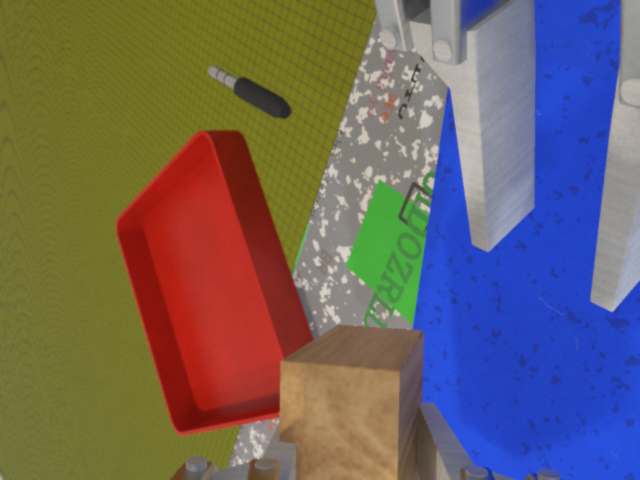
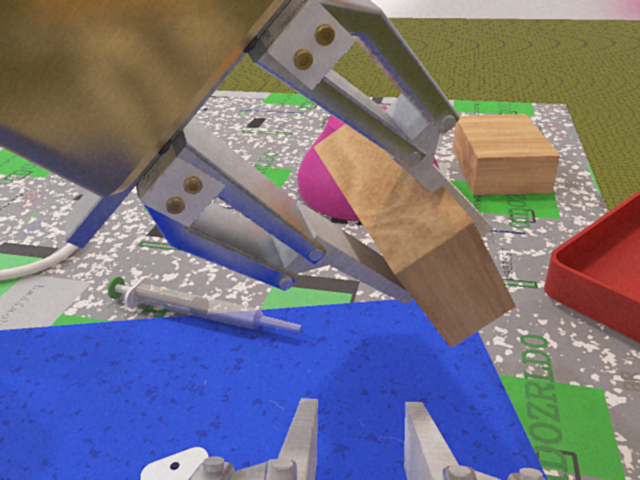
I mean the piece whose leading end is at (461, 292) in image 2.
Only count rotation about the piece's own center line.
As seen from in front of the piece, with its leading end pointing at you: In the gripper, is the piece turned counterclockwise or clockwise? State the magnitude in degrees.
Clockwise, 14 deg

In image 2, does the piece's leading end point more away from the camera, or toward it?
Toward

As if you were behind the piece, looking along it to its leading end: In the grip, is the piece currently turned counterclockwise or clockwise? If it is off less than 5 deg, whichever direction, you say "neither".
Counterclockwise

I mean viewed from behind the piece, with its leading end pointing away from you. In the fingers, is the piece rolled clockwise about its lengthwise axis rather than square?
No

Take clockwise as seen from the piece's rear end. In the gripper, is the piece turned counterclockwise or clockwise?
Counterclockwise
